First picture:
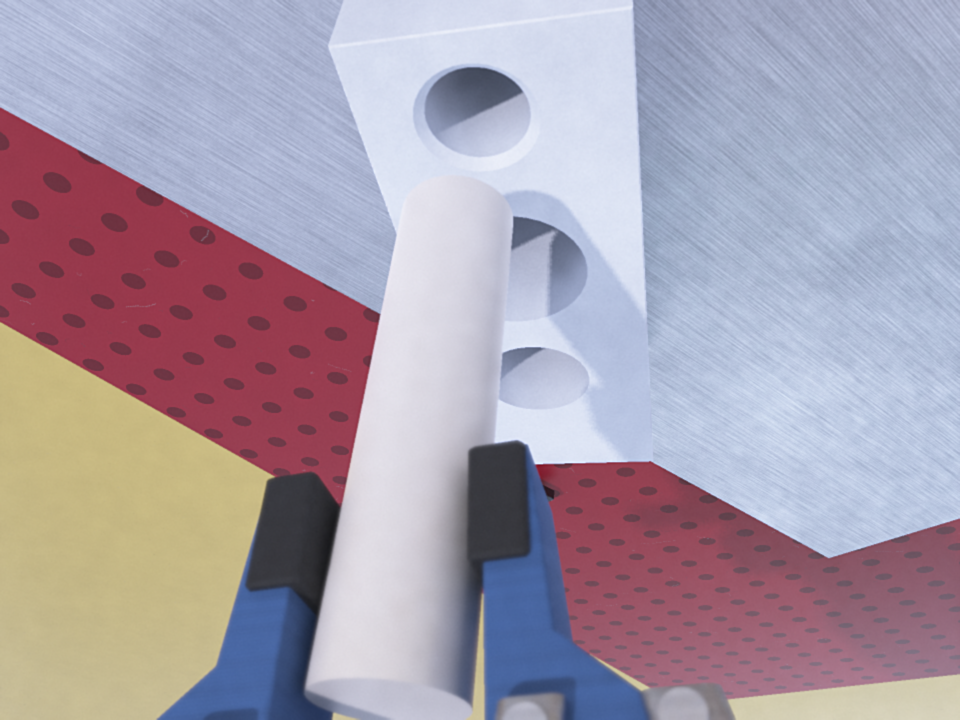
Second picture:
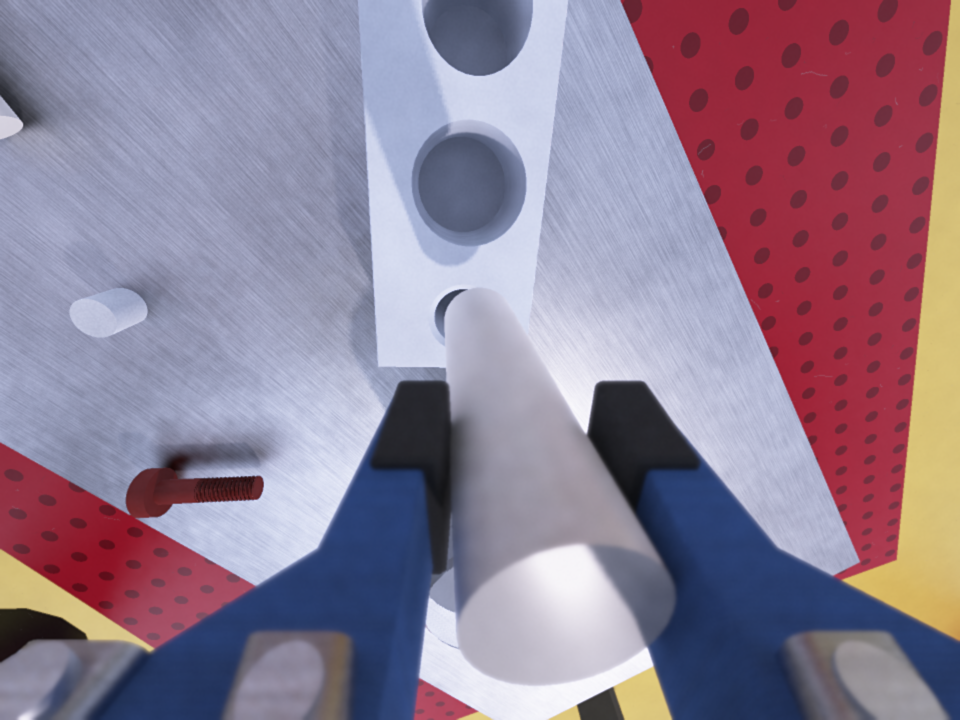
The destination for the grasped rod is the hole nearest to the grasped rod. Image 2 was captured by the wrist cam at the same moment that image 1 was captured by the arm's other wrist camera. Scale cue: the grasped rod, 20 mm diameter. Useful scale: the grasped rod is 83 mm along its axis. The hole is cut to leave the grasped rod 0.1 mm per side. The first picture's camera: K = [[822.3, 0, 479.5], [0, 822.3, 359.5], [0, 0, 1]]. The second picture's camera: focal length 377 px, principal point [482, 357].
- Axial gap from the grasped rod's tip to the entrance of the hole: 19.8 mm
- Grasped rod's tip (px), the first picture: [457, 218]
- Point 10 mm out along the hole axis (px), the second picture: [465, 329]
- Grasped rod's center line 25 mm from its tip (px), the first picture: [442, 325]
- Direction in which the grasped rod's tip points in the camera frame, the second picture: [-0.10, -0.41, 0.91]
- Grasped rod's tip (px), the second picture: [479, 321]
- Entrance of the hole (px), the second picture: [463, 319]
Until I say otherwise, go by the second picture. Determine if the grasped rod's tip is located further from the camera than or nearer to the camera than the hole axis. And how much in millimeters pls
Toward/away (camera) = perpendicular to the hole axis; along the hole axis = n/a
5.1 mm nearer
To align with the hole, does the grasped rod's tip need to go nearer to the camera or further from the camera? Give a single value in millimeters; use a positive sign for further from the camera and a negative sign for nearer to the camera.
5.1
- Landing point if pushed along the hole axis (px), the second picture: [473, 302]
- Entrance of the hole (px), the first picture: [476, 120]
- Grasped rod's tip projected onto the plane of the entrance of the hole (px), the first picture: [467, 148]
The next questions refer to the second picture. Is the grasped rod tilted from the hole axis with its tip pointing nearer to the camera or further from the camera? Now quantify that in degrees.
0°
